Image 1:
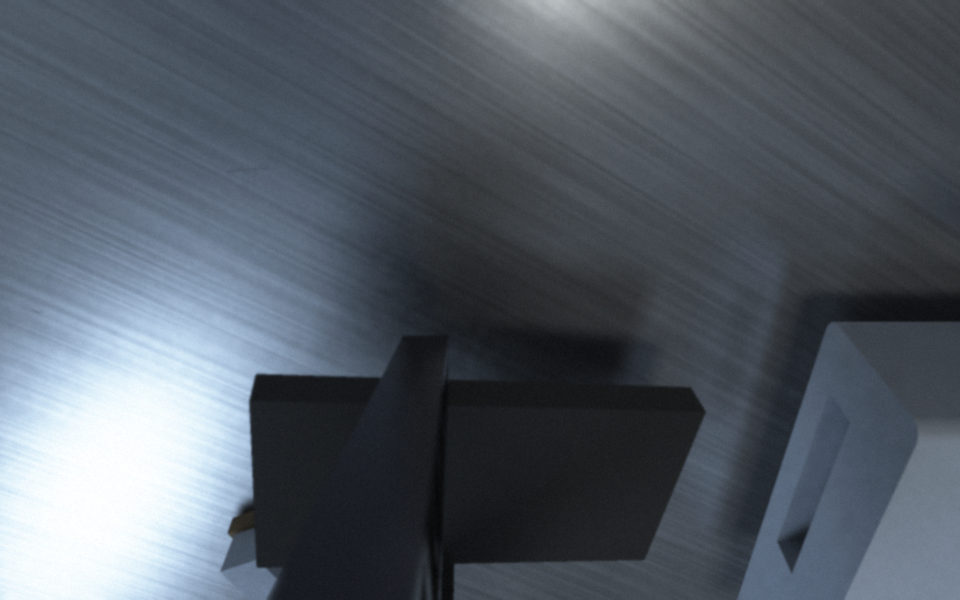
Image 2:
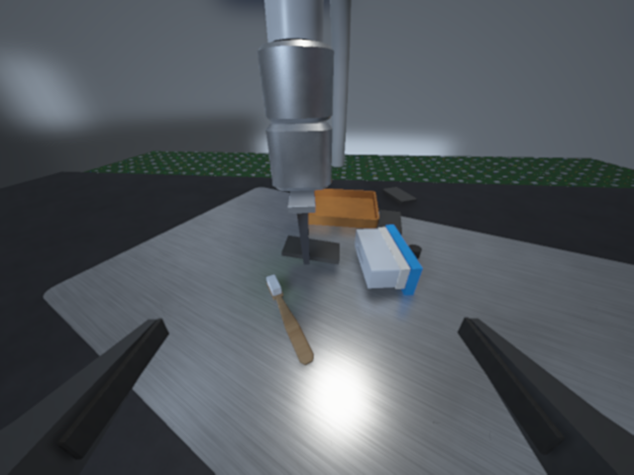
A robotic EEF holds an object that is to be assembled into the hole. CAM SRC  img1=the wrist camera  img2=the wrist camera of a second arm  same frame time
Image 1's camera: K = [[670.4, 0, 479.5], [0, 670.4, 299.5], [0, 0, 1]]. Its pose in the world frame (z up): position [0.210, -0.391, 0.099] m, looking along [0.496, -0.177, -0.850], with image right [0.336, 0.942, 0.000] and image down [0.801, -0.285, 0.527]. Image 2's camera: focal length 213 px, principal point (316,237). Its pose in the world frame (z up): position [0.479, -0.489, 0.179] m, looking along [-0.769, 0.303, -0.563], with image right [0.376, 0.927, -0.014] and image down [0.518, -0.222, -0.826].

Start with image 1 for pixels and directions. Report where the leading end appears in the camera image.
(667,478)

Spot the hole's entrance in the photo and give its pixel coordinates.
(809,488)

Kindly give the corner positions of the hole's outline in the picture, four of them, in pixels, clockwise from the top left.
(829,392), (850,422), (791,574), (776,541)

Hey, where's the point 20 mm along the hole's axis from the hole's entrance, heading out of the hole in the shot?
(692,488)

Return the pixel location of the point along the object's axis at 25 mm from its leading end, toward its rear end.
(524,478)

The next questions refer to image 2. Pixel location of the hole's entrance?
(359,253)

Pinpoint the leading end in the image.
(339,253)

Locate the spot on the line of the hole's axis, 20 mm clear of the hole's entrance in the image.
(343,253)

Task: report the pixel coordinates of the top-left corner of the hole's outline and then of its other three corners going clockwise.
(356,242), (363,260), (362,265), (356,246)

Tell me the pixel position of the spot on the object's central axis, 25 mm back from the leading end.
(319,250)

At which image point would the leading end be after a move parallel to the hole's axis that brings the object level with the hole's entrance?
(359,252)

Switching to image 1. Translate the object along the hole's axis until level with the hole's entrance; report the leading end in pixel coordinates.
(810,478)

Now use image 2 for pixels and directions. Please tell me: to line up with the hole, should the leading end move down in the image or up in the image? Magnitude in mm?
down, 1 mm

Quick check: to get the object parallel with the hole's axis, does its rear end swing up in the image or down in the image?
down

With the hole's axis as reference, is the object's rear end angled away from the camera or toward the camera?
away

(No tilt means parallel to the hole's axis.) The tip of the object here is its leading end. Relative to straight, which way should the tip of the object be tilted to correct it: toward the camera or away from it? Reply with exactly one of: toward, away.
away

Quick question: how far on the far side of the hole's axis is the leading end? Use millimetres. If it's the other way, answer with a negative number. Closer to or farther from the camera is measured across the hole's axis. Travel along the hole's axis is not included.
2

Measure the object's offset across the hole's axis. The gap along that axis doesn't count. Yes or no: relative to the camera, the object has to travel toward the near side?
Yes

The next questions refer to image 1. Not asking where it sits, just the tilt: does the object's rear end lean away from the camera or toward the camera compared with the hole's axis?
toward

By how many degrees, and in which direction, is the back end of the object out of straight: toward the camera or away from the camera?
11.1°, toward the camera
